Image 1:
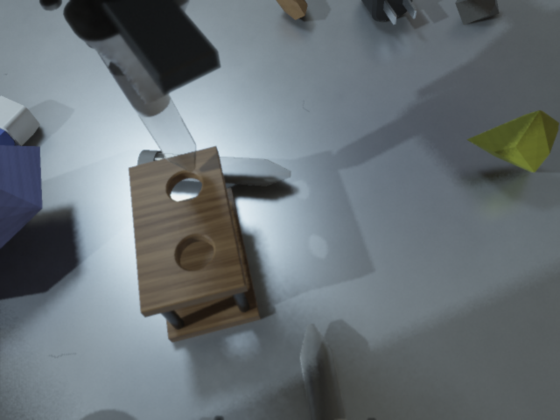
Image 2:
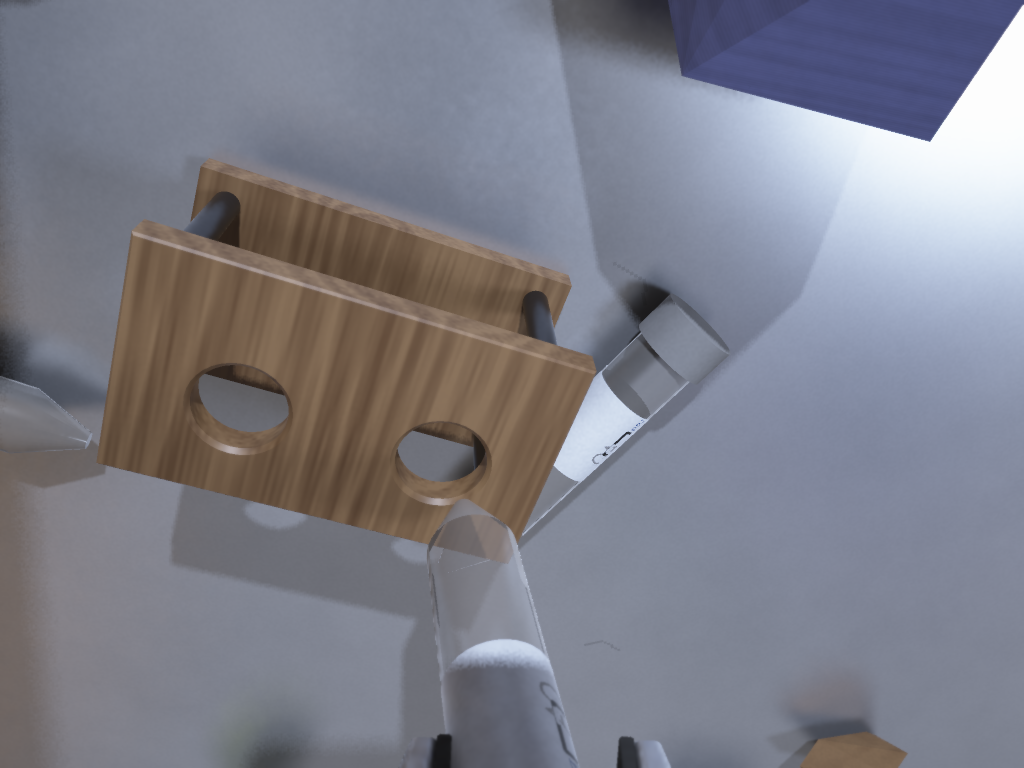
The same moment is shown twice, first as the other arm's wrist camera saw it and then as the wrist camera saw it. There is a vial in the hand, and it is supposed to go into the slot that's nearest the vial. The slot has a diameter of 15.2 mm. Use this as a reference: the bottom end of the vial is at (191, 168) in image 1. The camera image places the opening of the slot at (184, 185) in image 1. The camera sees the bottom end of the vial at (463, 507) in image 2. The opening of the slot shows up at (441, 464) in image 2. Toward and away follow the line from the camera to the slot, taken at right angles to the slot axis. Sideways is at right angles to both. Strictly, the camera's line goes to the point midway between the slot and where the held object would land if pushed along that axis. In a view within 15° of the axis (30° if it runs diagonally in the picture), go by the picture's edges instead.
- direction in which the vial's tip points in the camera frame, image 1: [0.22, 0.54, 0.81]
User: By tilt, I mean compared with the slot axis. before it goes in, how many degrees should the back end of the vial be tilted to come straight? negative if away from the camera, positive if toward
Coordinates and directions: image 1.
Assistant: +6°
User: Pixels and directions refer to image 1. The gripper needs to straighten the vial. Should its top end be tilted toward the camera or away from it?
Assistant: toward
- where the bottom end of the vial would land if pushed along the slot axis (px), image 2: (463, 495)
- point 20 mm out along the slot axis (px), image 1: (170, 158)
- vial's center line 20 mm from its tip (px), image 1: (173, 138)
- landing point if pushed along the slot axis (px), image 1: (193, 173)
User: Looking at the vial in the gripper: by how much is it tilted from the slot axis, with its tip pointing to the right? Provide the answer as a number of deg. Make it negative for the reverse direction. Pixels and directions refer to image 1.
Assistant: 5
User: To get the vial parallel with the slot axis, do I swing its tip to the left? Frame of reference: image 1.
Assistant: yes
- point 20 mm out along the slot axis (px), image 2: (437, 543)
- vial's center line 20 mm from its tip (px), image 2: (478, 584)
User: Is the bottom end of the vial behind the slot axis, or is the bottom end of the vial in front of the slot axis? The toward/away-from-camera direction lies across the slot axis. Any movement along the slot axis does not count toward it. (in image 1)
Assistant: behind
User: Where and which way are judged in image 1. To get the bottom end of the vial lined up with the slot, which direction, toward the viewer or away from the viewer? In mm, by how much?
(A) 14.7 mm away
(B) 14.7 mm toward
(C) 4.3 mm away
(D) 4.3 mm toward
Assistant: D
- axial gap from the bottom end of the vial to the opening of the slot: 3.4 mm
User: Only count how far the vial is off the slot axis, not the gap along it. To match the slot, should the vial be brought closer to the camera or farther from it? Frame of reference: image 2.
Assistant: Closer
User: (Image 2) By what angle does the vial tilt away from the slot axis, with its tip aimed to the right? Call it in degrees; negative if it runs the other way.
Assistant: -6
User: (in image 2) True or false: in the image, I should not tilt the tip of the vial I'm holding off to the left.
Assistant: True
